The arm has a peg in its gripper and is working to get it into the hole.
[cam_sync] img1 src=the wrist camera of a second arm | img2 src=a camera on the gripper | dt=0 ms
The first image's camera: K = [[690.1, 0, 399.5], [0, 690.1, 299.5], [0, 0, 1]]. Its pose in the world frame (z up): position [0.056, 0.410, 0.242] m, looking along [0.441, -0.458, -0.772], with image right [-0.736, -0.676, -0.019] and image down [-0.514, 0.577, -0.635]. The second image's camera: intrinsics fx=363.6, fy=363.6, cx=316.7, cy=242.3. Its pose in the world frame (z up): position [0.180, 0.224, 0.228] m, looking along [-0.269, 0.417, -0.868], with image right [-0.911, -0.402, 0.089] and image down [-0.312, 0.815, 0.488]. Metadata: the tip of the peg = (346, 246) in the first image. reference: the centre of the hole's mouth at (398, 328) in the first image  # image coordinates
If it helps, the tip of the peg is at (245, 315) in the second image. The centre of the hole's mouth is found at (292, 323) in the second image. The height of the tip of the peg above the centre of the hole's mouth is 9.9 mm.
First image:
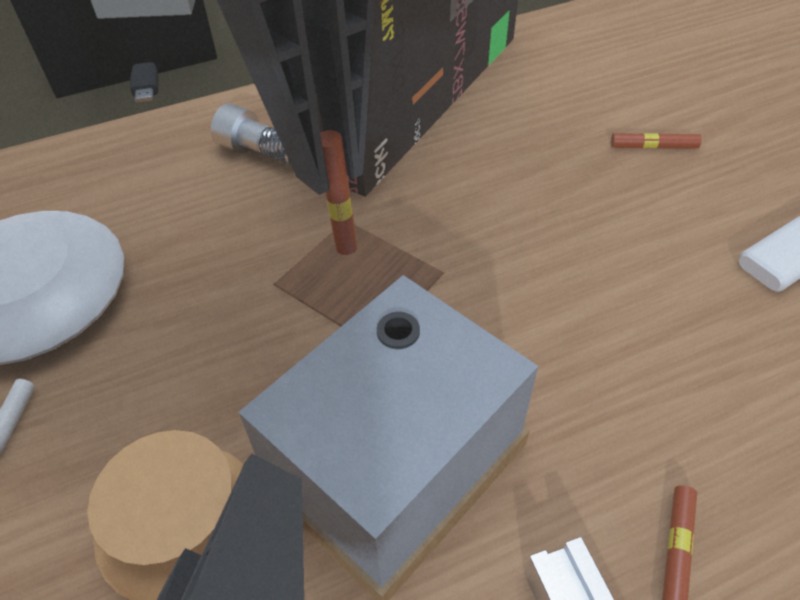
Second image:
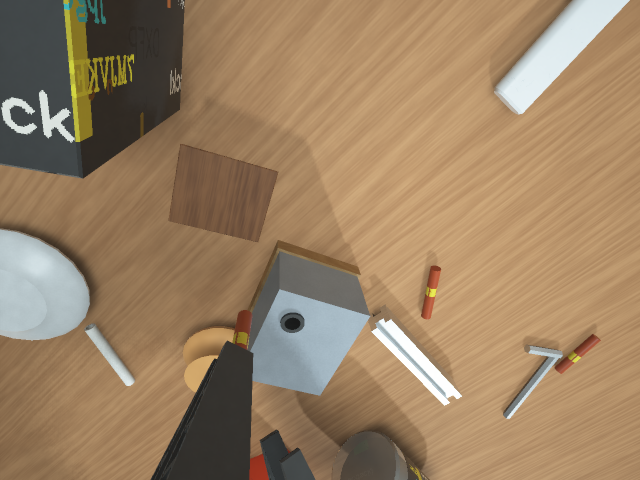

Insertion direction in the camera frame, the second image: [-0.09, -0.49, 0.87]
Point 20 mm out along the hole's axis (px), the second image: (293, 356)
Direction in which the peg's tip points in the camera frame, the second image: [-0.05, -0.50, 0.86]
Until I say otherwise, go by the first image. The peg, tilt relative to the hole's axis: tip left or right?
Right
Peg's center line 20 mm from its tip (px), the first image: (337, 191)
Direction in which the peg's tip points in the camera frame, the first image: [0.06, 0.63, 0.77]
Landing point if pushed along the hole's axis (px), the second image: (247, 300)
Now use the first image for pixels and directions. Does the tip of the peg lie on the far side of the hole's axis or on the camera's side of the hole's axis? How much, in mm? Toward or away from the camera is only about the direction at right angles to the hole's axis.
Far side, 21.6 mm
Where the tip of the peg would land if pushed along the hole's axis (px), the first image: (349, 271)
